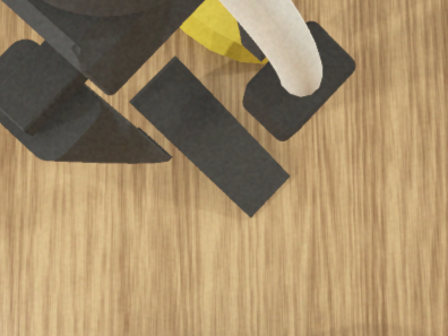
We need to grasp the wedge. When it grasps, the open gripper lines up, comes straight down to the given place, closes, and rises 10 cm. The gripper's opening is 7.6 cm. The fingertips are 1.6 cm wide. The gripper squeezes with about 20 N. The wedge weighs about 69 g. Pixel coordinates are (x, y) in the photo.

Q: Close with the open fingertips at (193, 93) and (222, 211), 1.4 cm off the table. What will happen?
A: A finger hits the wedge on the way in.
